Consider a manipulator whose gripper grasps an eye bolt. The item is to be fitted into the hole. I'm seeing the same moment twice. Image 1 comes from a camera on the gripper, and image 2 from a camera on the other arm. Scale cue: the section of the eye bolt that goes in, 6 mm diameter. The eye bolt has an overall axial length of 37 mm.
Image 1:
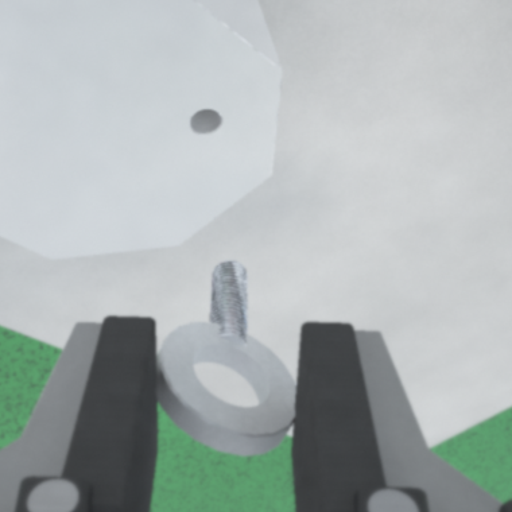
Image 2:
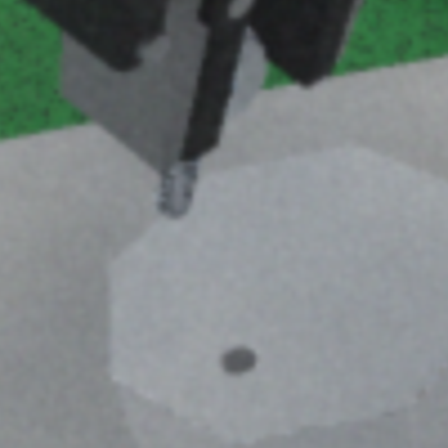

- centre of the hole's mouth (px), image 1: (205, 122)
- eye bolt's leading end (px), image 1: (229, 273)
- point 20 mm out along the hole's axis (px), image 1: (222, 198)
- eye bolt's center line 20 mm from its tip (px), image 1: (227, 352)
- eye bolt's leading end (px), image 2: (171, 205)
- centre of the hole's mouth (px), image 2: (238, 359)
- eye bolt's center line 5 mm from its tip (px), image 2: (176, 183)
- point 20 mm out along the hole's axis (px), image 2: (213, 274)
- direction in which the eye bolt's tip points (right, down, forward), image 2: [-0.26, 0.66, 0.70]
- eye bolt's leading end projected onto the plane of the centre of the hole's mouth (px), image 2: (214, 344)
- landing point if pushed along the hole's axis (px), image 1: (202, 145)
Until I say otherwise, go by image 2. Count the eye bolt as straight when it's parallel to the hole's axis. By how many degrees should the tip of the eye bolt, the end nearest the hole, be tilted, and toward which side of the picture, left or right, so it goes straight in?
20.1° to the right
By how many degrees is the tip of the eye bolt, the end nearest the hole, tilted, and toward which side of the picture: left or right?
20.1° to the left
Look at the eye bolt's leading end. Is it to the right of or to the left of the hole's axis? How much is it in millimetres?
3.2 mm left
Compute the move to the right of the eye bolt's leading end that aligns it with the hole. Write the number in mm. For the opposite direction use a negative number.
+3.2
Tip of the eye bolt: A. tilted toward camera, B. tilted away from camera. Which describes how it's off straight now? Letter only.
B
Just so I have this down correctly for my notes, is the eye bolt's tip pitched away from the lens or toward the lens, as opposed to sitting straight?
Away
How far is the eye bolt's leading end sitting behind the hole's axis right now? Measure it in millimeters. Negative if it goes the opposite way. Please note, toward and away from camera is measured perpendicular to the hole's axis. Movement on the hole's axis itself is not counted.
+5.2
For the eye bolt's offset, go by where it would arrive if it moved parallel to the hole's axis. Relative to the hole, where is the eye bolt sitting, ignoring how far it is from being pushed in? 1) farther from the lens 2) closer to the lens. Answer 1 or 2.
1
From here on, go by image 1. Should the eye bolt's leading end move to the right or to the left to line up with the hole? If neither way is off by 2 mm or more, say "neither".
neither
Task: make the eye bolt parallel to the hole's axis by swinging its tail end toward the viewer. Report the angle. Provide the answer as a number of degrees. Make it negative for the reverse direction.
-20.7
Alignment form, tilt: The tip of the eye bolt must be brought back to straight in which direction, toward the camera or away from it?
The tip must be brought back 20.7° toward the camera.
